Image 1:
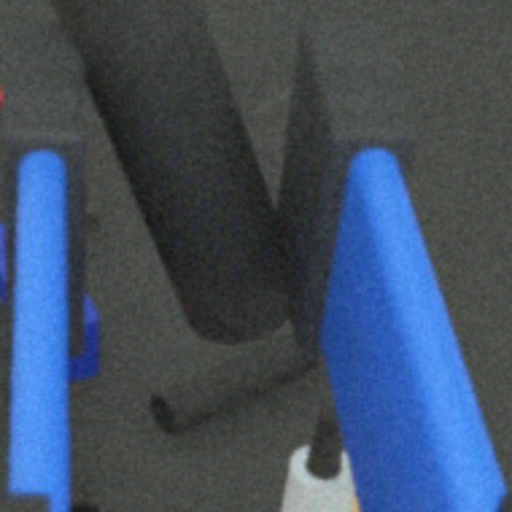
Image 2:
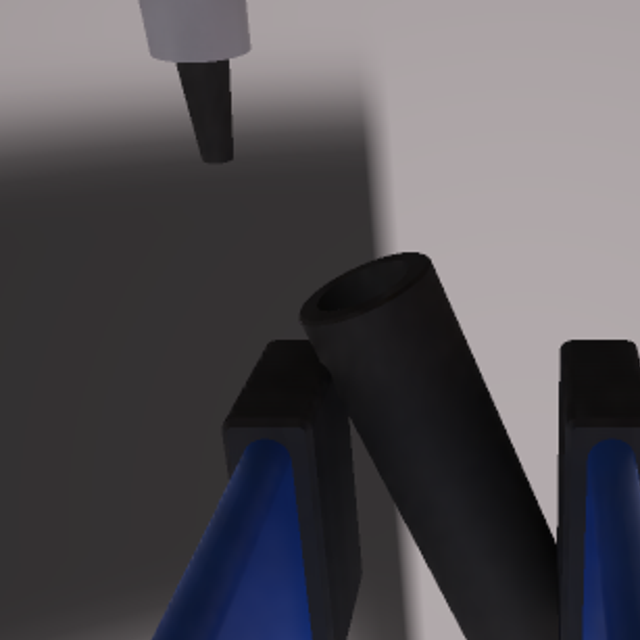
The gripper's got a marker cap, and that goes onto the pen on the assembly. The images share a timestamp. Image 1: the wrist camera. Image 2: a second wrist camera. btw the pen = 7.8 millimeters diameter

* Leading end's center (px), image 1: (244,303)
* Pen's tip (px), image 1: (331,414)
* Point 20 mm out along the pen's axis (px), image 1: (354,259)
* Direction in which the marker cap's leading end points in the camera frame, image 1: [0.37, 0.75, 0.54]
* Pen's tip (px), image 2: (217,158)
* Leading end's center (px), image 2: (362,285)
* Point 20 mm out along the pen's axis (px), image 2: (254,393)
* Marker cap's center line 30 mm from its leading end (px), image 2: (495,559)
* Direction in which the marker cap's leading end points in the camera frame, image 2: [-0.35, -0.79, -0.51]
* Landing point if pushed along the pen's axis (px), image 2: (350,143)
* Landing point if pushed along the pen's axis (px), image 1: (236,390)
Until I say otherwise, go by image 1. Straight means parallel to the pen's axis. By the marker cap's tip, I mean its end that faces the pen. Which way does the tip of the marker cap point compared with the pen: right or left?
Right
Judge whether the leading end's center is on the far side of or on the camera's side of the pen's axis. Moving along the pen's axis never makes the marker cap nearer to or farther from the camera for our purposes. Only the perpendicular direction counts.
Far side
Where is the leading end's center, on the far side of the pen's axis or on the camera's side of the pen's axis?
Far side
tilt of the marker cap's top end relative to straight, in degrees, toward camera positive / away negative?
+7°
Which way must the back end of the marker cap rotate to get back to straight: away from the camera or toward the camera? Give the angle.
Away from the camera, 7°
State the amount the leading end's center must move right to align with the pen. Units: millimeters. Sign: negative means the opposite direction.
10
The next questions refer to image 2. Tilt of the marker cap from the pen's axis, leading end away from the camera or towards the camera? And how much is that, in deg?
Away, 7°
